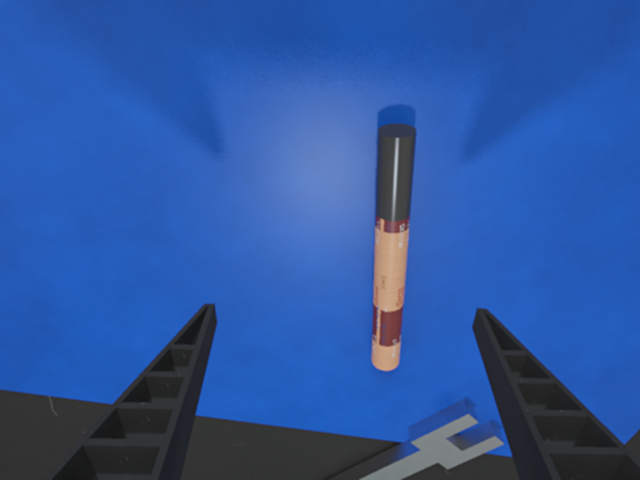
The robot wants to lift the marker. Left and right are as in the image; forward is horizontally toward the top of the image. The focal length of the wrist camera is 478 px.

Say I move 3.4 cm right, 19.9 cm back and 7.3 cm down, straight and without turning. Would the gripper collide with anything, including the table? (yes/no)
yes

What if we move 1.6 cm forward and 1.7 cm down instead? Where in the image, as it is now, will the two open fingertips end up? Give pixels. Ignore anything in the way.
(219, 249) and (470, 254)

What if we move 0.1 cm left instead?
(213, 313) and (471, 317)

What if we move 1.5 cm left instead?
(175, 312) and (433, 316)

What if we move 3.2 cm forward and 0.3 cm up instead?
(202, 245) and (494, 251)

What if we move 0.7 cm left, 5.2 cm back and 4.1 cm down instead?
(229, 334) and (419, 338)

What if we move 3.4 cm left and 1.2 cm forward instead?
(115, 287) and (383, 291)

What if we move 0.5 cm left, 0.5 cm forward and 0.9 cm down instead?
(205, 286) and (456, 290)
